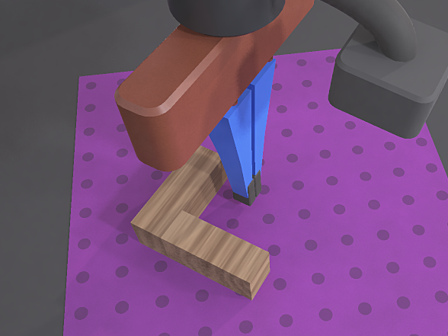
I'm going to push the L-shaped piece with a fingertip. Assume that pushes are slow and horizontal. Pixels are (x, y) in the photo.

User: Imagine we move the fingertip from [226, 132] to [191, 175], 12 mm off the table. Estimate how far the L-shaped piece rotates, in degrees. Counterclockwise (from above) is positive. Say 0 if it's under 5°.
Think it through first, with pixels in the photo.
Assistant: In the photo, it goes mostly down.
The center of mass is at [197, 224].
The push's line passes left of the center of mass.
Pushing down, left of the center of mass, turns it counterclockwise.
Answer: 11
